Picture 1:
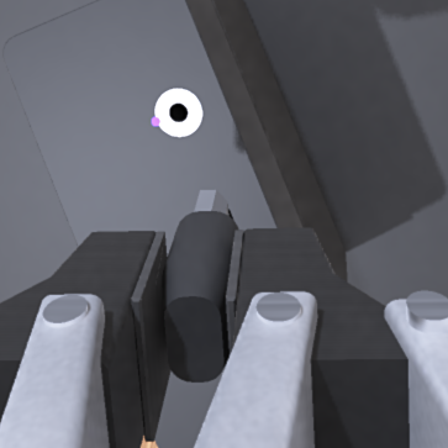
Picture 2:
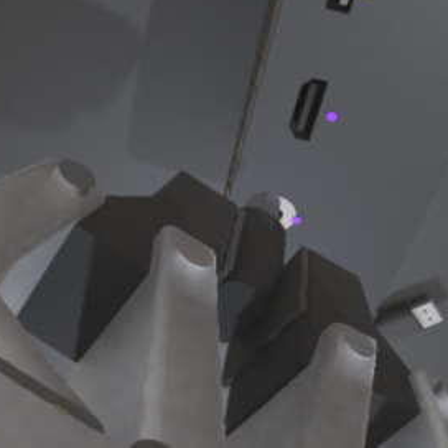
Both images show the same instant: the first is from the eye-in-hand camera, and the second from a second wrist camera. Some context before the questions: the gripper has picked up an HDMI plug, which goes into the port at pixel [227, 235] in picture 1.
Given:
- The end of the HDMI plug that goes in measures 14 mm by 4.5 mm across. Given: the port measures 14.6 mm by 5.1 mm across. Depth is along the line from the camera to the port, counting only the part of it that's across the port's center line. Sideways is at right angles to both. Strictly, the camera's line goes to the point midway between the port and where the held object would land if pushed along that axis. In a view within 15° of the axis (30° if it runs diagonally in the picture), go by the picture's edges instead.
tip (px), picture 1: x=216, y=228
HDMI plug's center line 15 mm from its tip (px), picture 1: x=205, y=283
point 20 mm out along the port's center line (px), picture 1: x=208, y=281
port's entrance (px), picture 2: x=306, y=109
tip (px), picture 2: x=247, y=220
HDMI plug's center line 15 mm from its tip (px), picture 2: x=237, y=267
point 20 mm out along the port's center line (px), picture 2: x=305, y=162
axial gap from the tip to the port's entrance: 26 mm
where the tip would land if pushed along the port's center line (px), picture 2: x=260, y=143
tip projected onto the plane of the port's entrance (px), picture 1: x=239, y=177
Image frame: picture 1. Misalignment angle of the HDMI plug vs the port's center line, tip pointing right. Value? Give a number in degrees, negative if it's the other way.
-7
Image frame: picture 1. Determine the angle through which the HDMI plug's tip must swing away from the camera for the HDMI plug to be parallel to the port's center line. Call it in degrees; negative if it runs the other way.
4
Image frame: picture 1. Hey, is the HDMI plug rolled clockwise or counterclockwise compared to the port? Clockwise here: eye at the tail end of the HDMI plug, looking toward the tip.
clockwise
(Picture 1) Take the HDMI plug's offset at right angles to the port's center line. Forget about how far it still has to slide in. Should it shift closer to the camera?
No
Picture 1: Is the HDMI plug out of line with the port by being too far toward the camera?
Yes
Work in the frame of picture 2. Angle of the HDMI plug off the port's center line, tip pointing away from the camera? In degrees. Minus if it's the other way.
8
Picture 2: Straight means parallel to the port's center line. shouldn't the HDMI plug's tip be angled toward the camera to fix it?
yes
